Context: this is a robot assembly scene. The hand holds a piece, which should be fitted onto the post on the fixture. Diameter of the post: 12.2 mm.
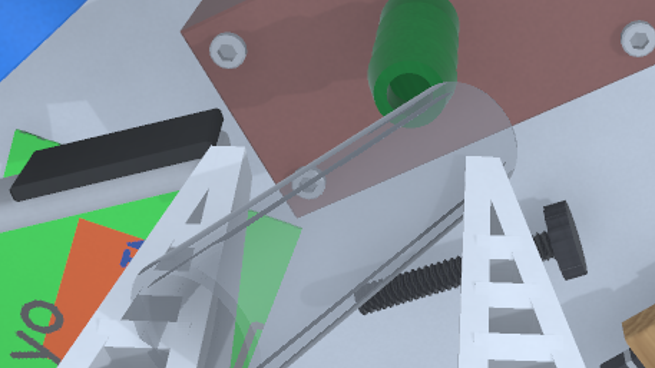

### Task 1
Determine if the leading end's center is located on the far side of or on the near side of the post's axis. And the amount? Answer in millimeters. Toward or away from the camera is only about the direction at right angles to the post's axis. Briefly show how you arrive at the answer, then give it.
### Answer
Leading end at (464, 139), post at (409, 94)
Gap along the axis ≈ 6.9 mm
Pushed straight on, it lands at (464, 117)
Its miss has a component of 18.0 px to the far side
Scale that way ≈ 7.03 px/mm
Offset = 18.0 / 7.03 = 2.6 mm
Answer: far side, 2.6 mm

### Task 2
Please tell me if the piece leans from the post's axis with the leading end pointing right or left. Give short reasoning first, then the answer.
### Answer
Leading end at (464, 139)
30 mm back along its center line: (323, 241)
If it were straight, that would be at (461, 259)
The difference has a component of 140.0 px left
At about 9.59 px/mm, that's 140.0 / 9.59 = 14.6 mm
Its back end leans asin(14.6 / 30) = 29° that way, so its leading end points right
Answer: right

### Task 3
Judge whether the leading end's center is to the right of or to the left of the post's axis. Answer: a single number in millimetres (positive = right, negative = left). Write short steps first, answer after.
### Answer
Leading end at (464, 139), post at (409, 94)
Gap along the axis ≈ 6.9 mm
Pushed straight on, it lands at (464, 117)
Its miss has a component of 56.5 px right
Scale that way ≈ 7.63 px/mm
Offset = 56.5 / 7.63 = 7.4 mm
Answer: 7.4

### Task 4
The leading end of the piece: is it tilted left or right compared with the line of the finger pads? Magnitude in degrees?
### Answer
right, 29 degrees
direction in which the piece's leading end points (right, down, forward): [0.47, -0.41, 0.78]
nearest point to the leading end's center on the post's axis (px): (407, 115)
